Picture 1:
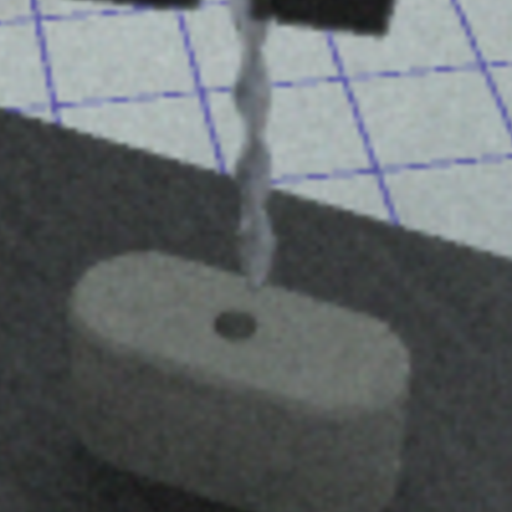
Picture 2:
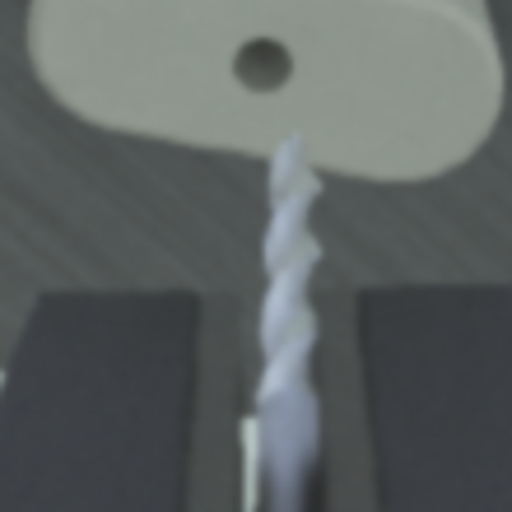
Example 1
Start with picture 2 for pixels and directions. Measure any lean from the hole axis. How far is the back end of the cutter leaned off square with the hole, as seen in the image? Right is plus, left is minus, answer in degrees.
-1.7°

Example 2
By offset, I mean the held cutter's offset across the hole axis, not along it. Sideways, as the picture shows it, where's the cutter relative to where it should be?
Too far right

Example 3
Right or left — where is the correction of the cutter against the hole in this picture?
Left

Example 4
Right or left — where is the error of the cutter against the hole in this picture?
Right

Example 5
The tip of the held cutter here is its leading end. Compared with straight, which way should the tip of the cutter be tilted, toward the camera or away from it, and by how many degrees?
Away from the camera, 2.1°

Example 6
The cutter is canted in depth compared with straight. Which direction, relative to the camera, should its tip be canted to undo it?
Away from the camera

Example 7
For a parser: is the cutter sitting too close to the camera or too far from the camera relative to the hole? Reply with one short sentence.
It is too far from the camera.

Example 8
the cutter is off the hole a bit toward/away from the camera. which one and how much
away, 3.0 mm

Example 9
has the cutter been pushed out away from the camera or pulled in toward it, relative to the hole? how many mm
pushed out away from the camera, 3.0 mm
